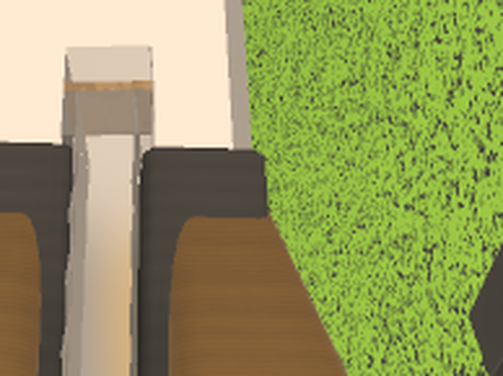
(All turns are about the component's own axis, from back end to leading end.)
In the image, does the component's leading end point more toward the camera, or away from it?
away
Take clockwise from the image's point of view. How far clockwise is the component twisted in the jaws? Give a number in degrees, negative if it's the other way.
-5
